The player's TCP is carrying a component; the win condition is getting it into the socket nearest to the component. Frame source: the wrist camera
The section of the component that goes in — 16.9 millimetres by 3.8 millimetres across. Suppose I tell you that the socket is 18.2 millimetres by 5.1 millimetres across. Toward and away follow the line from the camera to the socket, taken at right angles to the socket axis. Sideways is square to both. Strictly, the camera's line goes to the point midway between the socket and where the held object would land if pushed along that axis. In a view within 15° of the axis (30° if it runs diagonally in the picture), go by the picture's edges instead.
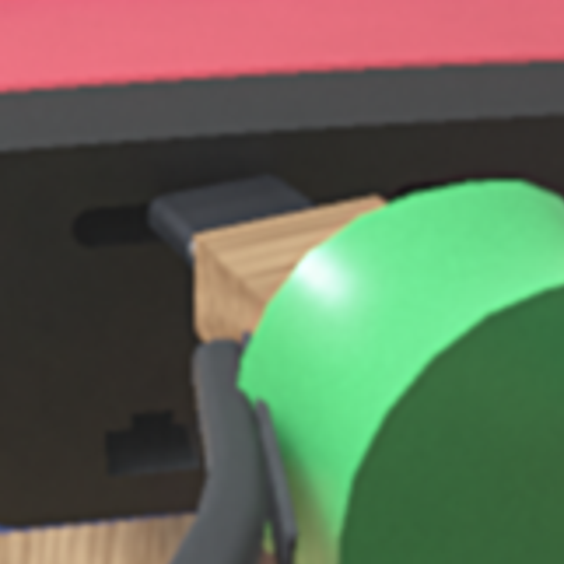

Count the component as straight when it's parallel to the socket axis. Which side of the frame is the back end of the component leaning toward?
Right
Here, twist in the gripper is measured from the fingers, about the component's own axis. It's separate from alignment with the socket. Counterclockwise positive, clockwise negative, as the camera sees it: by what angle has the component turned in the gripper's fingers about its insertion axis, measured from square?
4°
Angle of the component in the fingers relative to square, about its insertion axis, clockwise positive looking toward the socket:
-4°
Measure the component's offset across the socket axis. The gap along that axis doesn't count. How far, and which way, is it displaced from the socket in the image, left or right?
8 mm right
